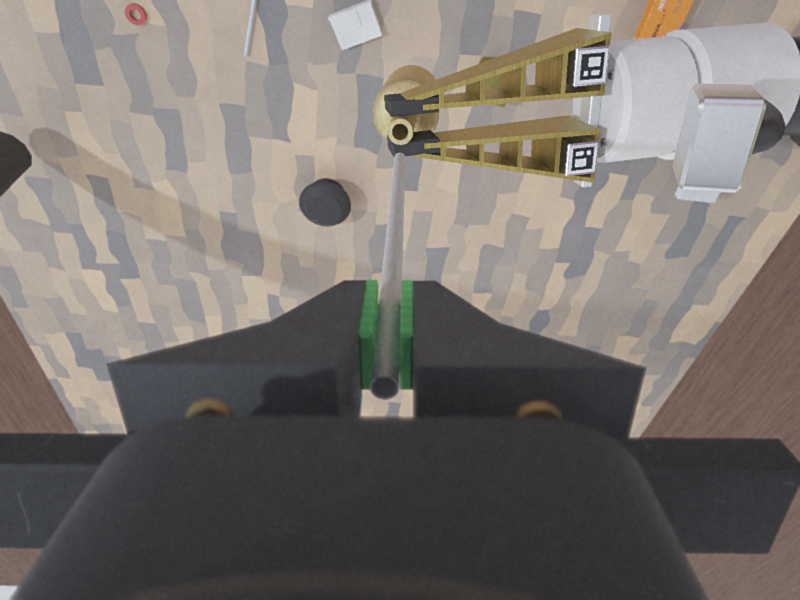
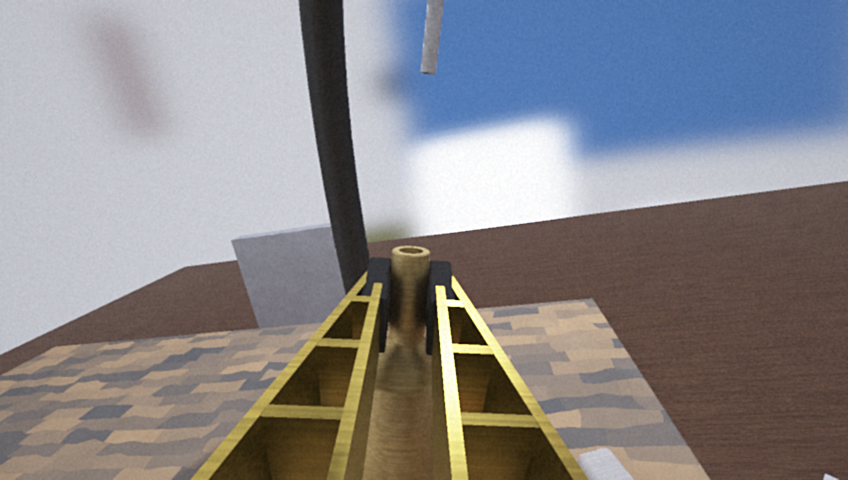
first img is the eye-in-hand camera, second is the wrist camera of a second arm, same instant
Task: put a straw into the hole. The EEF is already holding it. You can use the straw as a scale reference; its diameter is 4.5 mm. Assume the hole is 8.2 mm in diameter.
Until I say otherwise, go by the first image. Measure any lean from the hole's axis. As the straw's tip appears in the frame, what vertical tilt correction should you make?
Tip tilted up
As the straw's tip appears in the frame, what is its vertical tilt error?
Tip tilted down
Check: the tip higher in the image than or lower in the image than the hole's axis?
higher
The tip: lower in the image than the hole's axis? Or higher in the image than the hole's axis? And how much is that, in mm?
higher, 2.3 mm
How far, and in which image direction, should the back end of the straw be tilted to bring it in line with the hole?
3° to the left
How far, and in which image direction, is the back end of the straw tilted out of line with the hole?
3° to the right
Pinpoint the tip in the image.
(399, 158)
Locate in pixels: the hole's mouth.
(400, 132)
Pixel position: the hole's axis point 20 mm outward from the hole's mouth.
(396, 142)
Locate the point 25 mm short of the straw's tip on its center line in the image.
(398, 174)
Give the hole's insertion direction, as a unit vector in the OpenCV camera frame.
[0.07, -0.50, 0.86]
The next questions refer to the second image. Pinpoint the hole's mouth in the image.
(411, 250)
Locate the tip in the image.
(428, 73)
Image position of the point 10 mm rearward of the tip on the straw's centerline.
(432, 34)
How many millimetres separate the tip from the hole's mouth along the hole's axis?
54.1 mm
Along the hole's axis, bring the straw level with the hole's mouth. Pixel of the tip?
(417, 254)
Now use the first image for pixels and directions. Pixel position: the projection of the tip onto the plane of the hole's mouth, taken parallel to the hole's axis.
(408, 127)
